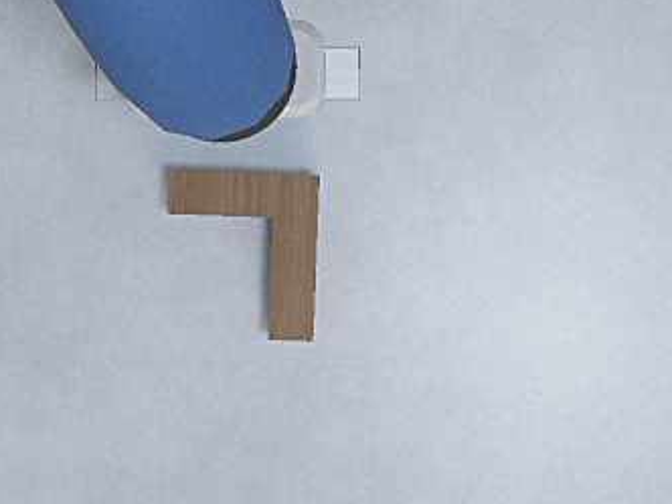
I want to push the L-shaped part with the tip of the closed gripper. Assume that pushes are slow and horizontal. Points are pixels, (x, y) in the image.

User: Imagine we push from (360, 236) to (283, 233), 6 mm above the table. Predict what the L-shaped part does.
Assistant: It slides along with almost no turn.
